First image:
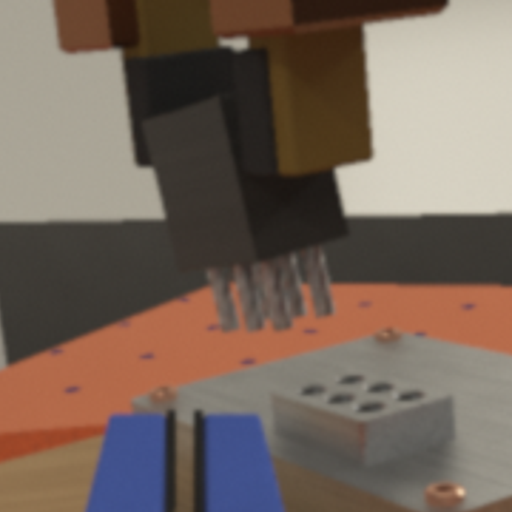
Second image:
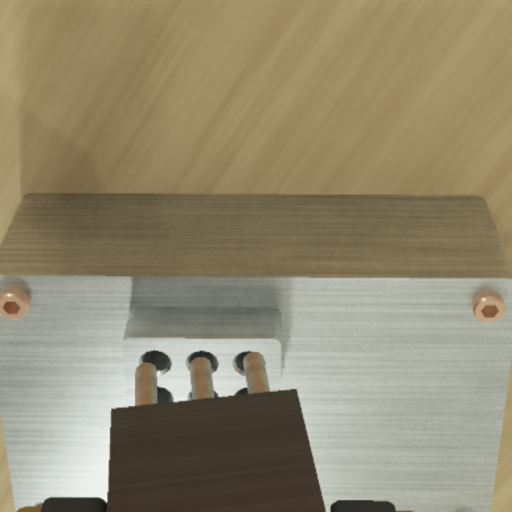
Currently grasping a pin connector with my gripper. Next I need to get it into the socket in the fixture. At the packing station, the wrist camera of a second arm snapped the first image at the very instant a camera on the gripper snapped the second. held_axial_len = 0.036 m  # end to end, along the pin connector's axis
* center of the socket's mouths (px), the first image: (359, 393)
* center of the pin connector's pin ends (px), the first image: (277, 323)
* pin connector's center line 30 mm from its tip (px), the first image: (233, 135)
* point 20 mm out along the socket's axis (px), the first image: (349, 274)
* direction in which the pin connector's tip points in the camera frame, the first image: [0.24, 0.95, 0.19]
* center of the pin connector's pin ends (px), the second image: (200, 387)
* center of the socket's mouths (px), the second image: (202, 381)
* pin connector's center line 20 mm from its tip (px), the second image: (211, 502)
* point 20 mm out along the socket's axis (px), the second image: (192, 485)
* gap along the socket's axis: 14.6 mm
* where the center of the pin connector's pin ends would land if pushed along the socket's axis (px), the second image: (207, 318)
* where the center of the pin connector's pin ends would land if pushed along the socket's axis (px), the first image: (286, 411)
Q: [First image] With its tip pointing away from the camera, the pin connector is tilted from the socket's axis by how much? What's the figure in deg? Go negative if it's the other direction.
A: -5
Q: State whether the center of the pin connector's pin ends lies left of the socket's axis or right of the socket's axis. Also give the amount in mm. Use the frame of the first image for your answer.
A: left, 12.1 mm
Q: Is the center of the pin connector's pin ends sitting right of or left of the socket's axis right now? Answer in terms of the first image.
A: left
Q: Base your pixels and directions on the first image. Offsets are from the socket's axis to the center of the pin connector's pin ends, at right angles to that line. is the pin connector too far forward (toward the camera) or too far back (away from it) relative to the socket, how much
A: too far forward, 6.7 mm
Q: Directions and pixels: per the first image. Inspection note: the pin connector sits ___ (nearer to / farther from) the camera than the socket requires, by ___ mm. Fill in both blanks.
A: Nearer to, 6.7 mm
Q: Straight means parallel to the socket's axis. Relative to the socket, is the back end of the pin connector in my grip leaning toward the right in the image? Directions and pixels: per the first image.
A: No
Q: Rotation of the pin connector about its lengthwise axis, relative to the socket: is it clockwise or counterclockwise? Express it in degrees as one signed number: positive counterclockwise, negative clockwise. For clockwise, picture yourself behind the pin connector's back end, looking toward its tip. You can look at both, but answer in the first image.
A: 0
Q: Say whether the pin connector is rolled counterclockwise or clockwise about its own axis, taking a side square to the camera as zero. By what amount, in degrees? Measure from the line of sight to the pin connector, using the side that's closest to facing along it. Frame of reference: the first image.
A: counterclockwise, 31°
